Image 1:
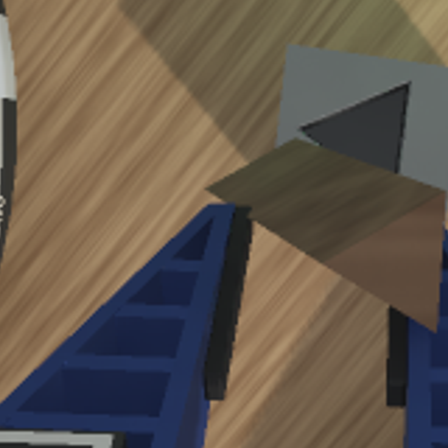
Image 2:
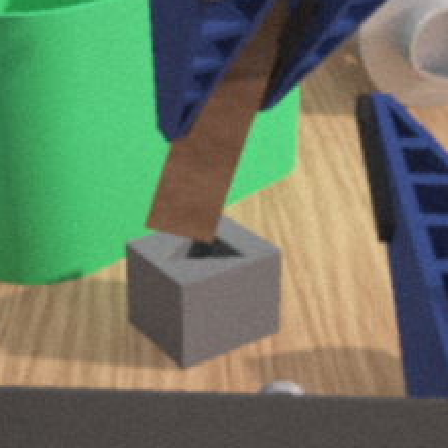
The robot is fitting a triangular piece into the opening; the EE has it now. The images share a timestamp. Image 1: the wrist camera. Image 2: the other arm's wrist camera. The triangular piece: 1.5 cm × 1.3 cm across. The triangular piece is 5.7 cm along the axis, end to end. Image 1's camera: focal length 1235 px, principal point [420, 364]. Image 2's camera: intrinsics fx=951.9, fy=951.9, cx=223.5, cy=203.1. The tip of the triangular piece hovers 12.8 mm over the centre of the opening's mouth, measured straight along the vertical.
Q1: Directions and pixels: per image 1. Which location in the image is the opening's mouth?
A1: [367, 137]

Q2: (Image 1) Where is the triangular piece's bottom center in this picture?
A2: [263, 189]

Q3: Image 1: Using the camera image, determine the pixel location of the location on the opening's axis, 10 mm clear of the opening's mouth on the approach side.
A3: [367, 136]

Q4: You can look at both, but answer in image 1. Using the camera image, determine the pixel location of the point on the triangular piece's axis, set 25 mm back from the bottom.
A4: [313, 216]

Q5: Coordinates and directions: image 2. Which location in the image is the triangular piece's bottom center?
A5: [174, 228]

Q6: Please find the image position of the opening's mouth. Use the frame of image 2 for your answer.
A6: [203, 246]

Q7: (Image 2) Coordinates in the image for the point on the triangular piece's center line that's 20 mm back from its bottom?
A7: [203, 140]

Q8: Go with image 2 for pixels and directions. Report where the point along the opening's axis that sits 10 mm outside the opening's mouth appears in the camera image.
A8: [202, 207]

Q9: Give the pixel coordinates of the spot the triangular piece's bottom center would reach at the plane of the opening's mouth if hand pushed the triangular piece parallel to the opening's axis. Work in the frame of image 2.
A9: [175, 280]

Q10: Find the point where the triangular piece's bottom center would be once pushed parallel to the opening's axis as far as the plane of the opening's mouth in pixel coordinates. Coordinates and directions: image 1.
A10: [270, 187]

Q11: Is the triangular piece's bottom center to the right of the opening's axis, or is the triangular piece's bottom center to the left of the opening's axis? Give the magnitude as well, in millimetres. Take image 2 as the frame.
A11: 6.3 mm left

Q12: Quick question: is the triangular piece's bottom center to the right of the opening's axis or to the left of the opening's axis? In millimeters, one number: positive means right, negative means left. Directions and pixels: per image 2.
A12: -6.3

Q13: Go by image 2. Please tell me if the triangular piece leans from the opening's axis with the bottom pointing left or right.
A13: left

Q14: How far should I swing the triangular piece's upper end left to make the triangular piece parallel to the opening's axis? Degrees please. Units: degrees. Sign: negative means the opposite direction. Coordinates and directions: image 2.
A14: +18.3

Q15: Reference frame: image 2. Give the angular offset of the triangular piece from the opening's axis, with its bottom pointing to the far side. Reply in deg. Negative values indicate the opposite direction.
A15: -7.8

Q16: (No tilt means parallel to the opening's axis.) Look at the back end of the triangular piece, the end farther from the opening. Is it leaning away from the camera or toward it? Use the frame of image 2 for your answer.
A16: Away

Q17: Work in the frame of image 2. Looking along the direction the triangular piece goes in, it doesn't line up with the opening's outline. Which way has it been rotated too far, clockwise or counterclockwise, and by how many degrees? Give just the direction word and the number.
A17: counterclockwise 5.3

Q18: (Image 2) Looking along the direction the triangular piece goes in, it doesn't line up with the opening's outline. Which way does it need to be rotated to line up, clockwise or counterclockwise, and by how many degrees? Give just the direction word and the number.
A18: clockwise 5.3

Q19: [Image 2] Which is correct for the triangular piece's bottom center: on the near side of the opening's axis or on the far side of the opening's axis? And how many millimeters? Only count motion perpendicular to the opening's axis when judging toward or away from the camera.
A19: 15.4 mm to the near side

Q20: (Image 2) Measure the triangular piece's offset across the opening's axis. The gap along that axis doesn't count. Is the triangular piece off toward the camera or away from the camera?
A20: toward the camera

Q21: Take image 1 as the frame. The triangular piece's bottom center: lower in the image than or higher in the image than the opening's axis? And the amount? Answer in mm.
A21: 7.5 mm lower

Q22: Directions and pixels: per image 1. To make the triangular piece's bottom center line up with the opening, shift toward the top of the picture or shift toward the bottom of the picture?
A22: up
